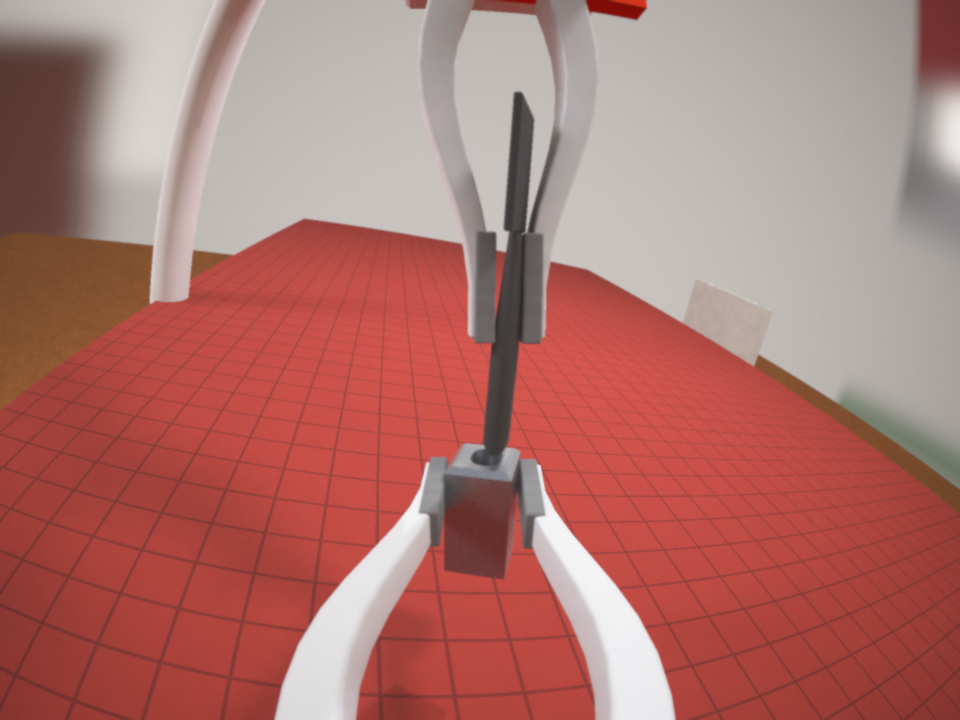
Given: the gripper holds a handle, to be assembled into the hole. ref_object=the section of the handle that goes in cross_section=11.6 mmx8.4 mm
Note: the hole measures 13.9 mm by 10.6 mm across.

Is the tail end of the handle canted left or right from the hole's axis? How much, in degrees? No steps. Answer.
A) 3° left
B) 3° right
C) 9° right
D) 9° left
B
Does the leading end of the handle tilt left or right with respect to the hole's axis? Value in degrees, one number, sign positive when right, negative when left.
-3
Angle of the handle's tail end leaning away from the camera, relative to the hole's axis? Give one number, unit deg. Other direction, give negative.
-1
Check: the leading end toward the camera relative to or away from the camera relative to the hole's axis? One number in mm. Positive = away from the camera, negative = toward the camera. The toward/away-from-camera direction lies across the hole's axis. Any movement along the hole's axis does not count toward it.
0
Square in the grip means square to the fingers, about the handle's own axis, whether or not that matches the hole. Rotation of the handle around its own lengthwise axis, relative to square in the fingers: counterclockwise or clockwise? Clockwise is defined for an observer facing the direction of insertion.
Clockwise
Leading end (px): [494, 451]
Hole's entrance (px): [487, 457]
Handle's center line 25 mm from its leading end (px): [501, 381]
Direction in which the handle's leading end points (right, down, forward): [-0.08, 0.97, 0.25]
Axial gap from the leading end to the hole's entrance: 2 mm
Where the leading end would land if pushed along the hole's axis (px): [494, 457]
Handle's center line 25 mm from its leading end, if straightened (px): [498, 380]
